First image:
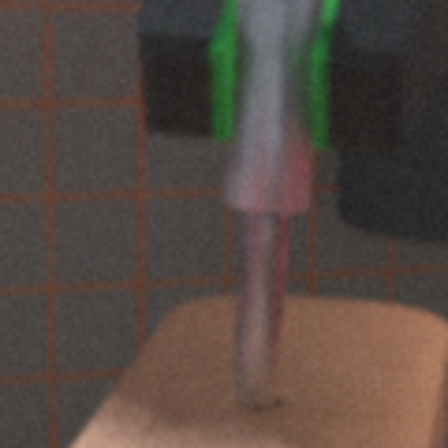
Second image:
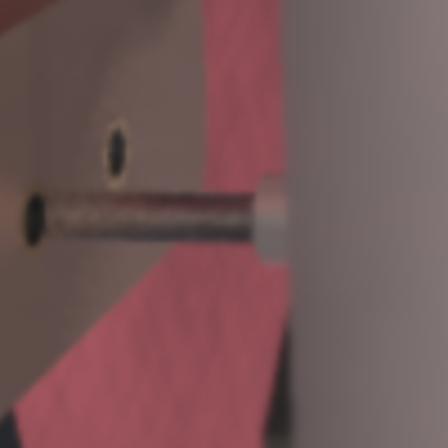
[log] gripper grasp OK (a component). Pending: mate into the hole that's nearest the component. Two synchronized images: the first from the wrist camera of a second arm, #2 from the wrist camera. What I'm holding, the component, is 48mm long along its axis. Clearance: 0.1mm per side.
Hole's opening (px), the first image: x=259, y=400
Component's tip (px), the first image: x=253, y=405
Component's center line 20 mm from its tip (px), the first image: x=268, y=180
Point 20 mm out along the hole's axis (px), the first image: x=263, y=177
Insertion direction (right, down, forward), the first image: [-0.07, 0.94, 0.33]
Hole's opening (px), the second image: x=33, y=220
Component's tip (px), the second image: x=46, y=214
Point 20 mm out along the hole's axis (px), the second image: x=282, y=237
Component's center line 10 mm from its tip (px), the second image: x=166, y=216
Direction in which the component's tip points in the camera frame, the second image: [-0.93, 0.01, 0.37]
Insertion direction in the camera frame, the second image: [-0.93, -0.04, 0.37]
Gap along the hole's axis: 0.2 mm
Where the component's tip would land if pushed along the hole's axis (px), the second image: x=44, y=214
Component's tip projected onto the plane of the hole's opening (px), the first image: x=253, y=407
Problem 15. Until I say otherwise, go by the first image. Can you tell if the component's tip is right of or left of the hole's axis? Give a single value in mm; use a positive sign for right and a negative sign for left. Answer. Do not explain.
-0.5
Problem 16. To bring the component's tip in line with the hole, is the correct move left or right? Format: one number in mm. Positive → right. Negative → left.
0.5
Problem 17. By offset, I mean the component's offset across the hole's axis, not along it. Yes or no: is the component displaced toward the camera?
Yes
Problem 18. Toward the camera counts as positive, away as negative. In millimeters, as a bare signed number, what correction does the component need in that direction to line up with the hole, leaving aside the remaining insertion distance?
-2.0
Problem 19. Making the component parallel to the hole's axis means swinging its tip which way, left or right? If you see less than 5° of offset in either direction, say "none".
none
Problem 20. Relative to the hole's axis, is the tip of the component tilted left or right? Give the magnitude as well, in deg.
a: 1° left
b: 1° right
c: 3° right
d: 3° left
d
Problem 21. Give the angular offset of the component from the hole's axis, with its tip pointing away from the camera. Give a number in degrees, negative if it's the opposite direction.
1
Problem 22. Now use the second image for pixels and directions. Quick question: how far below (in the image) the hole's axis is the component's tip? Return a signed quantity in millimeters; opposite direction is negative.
-0.5
